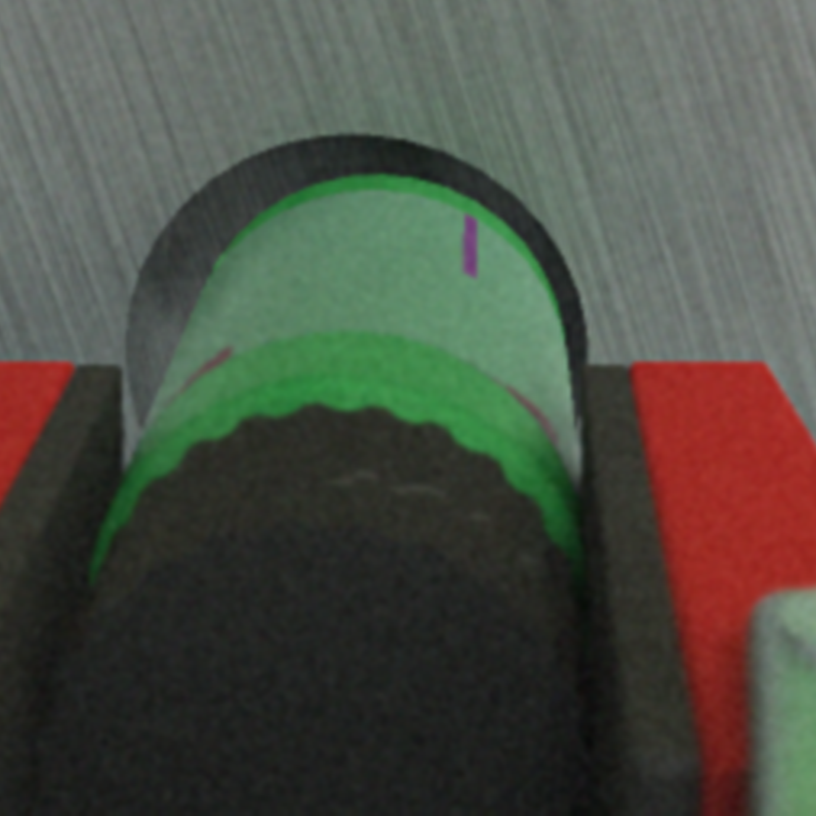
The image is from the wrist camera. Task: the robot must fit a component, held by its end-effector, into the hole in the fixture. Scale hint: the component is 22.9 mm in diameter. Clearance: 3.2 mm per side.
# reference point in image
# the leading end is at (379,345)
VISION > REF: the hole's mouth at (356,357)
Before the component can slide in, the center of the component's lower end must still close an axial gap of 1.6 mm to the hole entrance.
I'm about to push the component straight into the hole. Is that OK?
Not yet. Swing the component's tail end 3° away from the camera, pivoting on its leading end. Then guide it straight in.
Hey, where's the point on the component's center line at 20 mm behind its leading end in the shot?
(360,476)
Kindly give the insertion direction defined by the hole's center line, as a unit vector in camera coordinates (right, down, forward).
[0.02, -0.19, 0.98]
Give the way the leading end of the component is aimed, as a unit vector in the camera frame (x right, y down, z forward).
[0.00, -0.14, 0.99]
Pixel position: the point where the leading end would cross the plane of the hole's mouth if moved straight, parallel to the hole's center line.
(381,335)
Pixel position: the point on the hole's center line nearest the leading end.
(354,367)
